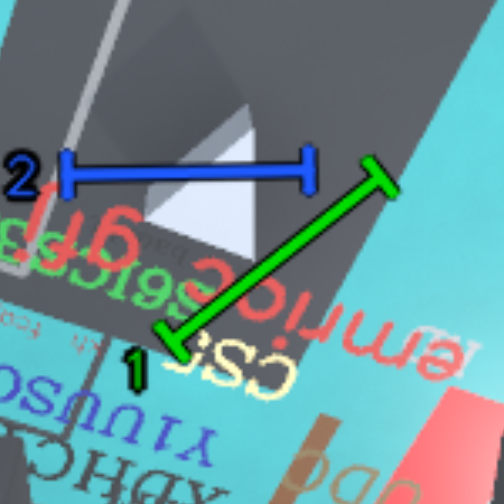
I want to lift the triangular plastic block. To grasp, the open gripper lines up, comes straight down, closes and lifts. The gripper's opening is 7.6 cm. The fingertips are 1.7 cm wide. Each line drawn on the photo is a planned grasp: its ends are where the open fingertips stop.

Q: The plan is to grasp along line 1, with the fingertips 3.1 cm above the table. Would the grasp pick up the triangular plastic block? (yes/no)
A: no
